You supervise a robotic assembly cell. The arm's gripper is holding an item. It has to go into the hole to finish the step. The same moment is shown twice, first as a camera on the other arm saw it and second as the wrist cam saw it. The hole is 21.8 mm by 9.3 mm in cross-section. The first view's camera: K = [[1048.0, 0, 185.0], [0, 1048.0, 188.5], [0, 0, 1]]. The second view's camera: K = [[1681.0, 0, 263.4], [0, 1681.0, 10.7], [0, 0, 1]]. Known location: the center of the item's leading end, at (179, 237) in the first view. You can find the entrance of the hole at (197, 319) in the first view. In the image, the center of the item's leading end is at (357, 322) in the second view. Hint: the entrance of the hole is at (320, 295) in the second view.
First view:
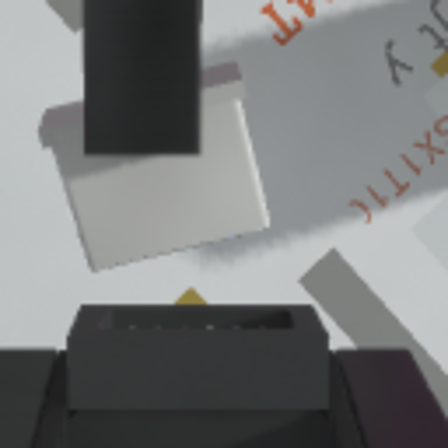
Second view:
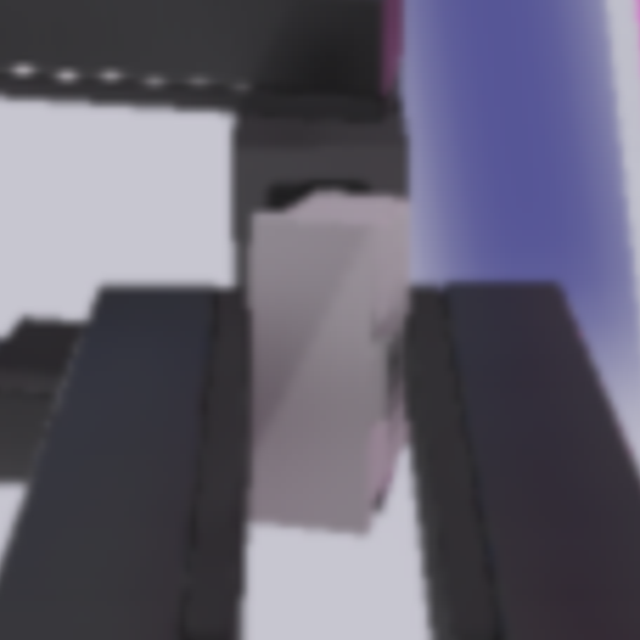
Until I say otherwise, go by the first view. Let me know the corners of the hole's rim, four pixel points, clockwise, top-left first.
(104, 309), (289, 309), (297, 328), (98, 328)

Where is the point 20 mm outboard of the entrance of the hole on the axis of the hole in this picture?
(197, 143)

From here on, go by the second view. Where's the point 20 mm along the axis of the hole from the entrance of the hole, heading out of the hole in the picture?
(323, 415)

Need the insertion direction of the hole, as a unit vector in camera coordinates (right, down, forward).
[0.02, -0.29, 0.96]

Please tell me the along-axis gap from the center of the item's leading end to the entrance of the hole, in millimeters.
9 mm

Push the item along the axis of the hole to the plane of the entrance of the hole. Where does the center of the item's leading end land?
(354, 274)

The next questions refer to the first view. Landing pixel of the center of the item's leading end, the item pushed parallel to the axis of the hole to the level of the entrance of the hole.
(179, 313)

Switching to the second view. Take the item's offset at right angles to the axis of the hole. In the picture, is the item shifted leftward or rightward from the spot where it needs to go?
It's shifted rightward.

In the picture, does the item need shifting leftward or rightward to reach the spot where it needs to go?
It needs shifting leftward.

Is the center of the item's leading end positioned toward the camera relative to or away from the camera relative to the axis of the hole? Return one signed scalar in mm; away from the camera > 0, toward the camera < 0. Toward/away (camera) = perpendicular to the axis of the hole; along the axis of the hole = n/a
-2

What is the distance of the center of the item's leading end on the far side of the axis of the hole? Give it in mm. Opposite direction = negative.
-2

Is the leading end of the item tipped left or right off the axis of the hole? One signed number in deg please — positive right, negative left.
13

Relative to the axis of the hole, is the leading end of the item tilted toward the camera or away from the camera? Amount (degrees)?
Away, 15 degrees

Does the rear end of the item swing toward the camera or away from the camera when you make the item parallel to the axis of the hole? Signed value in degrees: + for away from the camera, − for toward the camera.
15

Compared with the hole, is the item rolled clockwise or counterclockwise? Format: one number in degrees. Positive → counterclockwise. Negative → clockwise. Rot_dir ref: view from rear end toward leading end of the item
0

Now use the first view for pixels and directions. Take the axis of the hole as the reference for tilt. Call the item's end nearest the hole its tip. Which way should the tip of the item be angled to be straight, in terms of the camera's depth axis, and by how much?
Toward the camera, 14°

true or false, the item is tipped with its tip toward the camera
false
